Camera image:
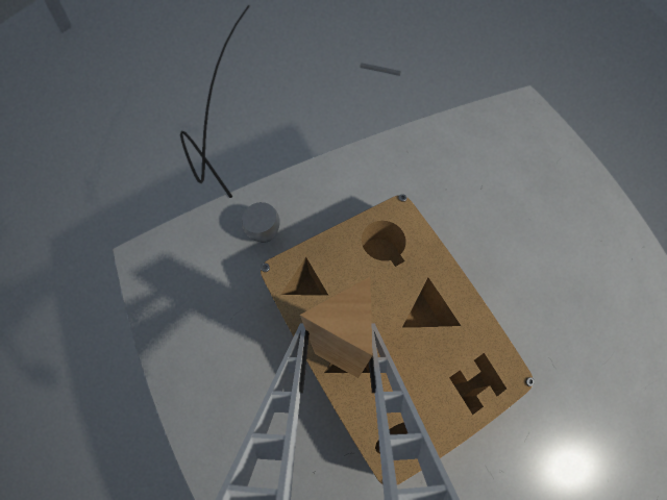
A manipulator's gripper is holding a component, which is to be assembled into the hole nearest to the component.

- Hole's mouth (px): [349, 358]
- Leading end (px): [343, 353]
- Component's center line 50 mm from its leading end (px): [345, 339]
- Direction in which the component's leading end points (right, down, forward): [0.00, 0.42, 0.91]
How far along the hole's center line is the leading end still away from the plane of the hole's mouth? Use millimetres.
Can't tell exactly from nearly end-on: about 0 to 16 mm. A side view would settle it.
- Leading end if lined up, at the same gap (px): [350, 356]
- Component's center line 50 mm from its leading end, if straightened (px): [345, 340]
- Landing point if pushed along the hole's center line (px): [343, 355]
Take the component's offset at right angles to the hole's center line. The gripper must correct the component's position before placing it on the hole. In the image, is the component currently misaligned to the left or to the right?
To the left
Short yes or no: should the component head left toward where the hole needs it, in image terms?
No
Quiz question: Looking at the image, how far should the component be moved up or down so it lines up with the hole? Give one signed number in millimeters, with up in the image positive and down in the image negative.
-1.9 mm
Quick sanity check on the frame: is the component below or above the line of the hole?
Above
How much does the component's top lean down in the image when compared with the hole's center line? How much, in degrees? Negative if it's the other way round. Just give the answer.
0
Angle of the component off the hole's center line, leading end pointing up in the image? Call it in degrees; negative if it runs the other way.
0
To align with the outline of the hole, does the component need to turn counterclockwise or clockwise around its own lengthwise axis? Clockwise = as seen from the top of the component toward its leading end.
Counterclockwise
